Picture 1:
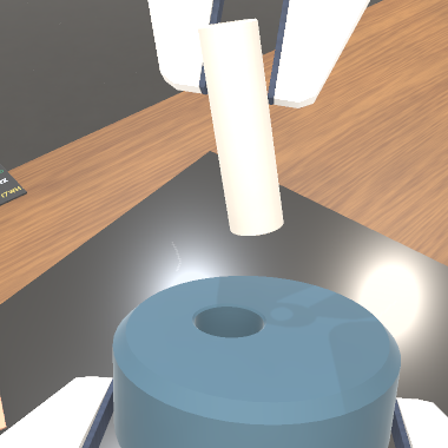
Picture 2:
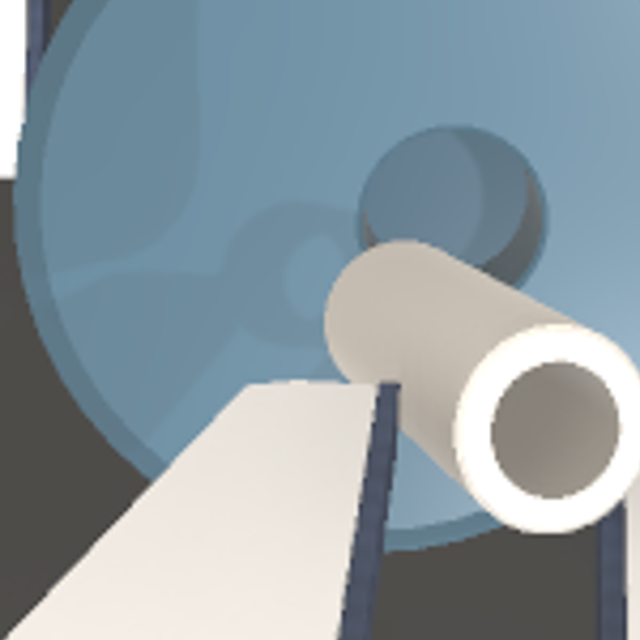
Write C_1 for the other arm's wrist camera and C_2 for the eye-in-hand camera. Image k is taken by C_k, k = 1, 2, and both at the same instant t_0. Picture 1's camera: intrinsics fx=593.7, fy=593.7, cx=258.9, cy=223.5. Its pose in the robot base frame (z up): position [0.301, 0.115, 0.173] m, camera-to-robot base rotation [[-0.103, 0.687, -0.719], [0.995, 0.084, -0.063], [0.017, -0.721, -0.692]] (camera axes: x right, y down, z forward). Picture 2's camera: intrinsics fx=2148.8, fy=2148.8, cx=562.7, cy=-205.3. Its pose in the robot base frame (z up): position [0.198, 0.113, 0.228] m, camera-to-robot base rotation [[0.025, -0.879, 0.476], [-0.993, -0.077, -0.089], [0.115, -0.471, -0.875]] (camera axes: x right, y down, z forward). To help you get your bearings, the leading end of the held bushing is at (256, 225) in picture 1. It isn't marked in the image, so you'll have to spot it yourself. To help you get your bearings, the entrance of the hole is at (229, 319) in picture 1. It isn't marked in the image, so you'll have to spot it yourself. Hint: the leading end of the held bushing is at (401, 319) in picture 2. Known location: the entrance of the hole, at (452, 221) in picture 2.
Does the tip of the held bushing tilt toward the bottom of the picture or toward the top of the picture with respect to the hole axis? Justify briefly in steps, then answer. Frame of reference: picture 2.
Tip at (401, 319)
30 mm back along its center line: (543, 421)
If it were straight, that would be at (412, 464)
The difference has a component of 36.8 px toward the top of the picture
At about 23.04 px/mm, that's 36.8 / 23.04 = 1.6 mm
Its back end leans asin(1.6 / 30) = 3° that way, so its tip points toward the bottom of the picture
=> down

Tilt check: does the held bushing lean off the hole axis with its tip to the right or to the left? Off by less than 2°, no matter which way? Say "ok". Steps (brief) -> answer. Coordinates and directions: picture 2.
Tip at (401, 319)
30 mm back along its center line: (543, 421)
If it were straight, that would be at (412, 464)
The difference has a component of 131.9 px to the right
At about 22.83 px/mm, that's 131.9 / 22.83 = 5.8 mm
Its back end leans asin(5.8 / 30) = 11° that way, so its tip points to the left
=> left

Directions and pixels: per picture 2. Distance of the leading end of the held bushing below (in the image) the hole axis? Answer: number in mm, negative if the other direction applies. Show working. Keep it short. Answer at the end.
Tip at (401, 319), hole at (452, 221)
Gap along the axis ≈ 16.0 mm
Pushed straight in, it lands at (397, 267)
Its miss has a component of 44.6 px toward the bottom of the picture
Scale that way ≈ 15.5 px/mm
Offset = 44.6 / 15.5 = 2.9 mm
=> +2.9

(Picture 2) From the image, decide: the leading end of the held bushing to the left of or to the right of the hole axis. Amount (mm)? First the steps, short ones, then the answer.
Tip at (401, 319), hole at (452, 221)
Gap along the axis ≈ 16.0 mm
Pushed straight in, it lands at (397, 267)
Its miss has a component of 55.8 px to the left
Scale that way ≈ 15.43 px/mm
Offset = 55.8 / 15.43 = 3.6 mm
=> 3.6 mm left
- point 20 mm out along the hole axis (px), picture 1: (235, 205)
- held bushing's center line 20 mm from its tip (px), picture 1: (239, 104)
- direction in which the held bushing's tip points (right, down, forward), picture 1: [0.13, 0.93, 0.35]
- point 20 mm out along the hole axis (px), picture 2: (467, 281)
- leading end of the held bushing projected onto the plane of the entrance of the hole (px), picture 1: (251, 313)

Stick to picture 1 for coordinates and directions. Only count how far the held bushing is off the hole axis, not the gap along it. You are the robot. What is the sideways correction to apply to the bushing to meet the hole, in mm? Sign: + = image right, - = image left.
-3.7 mm

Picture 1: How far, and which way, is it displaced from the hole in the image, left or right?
3.7 mm right
